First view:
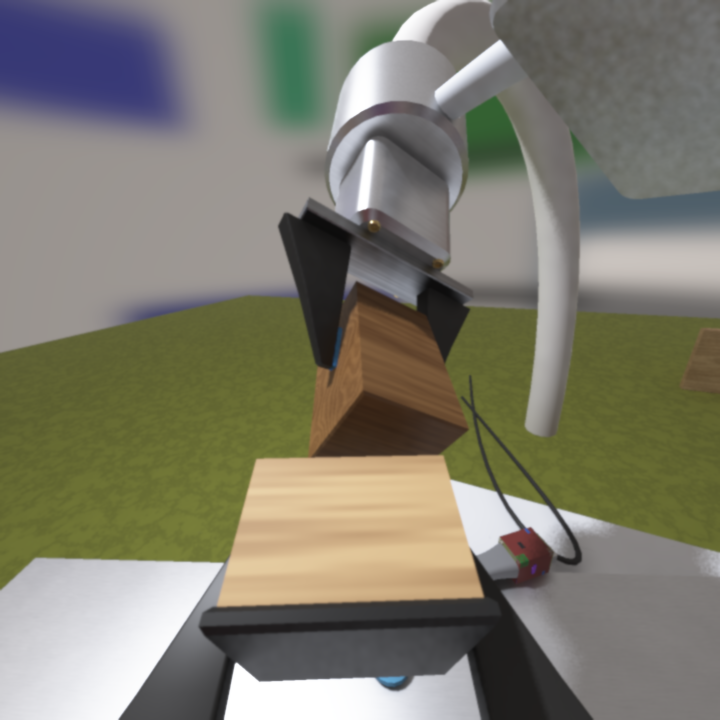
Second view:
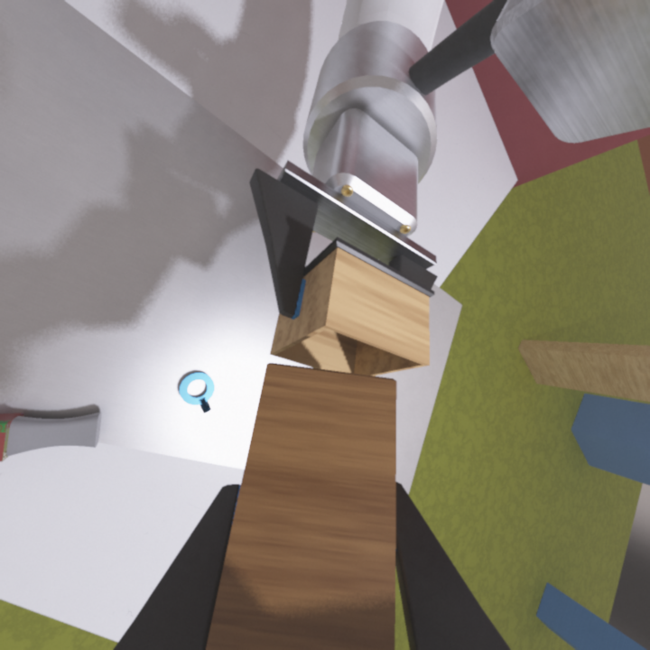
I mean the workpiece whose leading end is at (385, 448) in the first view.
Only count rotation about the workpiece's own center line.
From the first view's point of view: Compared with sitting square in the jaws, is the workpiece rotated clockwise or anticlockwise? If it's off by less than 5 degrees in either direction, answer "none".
none
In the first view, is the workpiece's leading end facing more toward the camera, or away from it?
Toward
